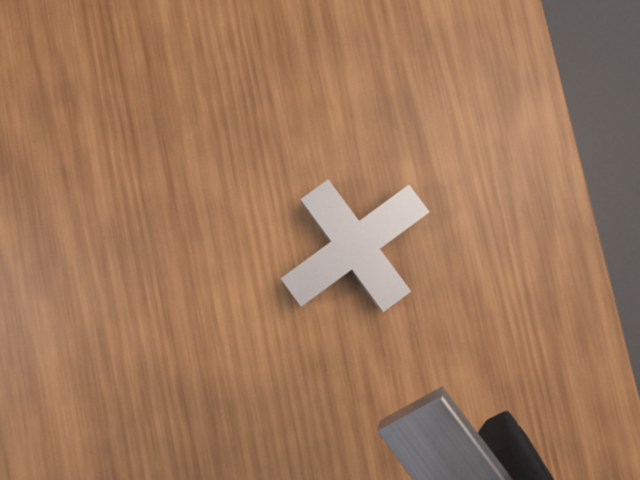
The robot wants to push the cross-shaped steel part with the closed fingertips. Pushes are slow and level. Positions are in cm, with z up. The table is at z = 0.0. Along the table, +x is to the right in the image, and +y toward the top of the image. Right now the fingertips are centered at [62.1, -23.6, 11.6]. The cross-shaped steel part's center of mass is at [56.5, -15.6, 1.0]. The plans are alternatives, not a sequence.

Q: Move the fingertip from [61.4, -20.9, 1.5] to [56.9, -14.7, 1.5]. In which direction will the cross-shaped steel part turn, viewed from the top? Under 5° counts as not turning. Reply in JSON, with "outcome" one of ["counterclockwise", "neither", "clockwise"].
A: {"outcome": "counterclockwise"}

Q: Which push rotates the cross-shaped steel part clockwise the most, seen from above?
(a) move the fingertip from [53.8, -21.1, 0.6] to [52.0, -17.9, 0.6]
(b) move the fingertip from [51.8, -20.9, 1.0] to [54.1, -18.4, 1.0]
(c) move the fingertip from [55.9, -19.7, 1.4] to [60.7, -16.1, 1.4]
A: (a)

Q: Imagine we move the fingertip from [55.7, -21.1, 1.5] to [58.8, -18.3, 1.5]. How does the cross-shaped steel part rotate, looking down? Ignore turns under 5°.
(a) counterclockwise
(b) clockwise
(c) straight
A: a

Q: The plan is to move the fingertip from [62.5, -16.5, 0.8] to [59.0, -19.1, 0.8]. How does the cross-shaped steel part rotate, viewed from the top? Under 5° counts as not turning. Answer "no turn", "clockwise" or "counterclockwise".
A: clockwise

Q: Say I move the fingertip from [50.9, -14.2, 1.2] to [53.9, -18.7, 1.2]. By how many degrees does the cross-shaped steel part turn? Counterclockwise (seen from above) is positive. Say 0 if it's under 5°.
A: 30

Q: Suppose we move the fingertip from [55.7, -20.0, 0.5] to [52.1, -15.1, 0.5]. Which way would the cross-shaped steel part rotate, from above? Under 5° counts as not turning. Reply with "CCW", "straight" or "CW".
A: CW

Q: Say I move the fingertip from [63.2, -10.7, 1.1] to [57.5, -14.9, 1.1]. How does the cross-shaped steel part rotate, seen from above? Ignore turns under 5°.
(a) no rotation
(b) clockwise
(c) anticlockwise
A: a

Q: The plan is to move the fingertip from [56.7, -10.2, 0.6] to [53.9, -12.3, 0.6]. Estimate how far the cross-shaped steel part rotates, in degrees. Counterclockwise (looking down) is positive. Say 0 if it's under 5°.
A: 24

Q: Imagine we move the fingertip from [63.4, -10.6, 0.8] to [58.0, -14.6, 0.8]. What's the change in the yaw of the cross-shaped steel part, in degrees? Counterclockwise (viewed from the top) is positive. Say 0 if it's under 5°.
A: 0

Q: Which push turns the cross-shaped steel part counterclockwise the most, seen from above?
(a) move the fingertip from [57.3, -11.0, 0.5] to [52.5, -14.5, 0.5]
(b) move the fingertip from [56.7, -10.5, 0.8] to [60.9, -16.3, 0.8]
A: (a)
